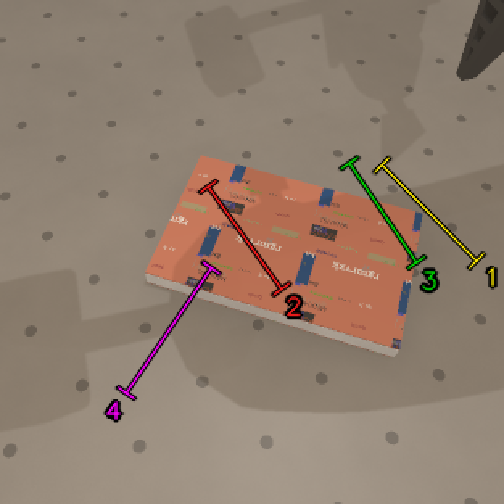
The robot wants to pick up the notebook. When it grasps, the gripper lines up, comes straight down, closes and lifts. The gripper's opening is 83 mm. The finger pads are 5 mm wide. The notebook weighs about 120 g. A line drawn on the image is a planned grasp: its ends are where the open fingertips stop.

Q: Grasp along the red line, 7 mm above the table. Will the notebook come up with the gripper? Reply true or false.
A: false
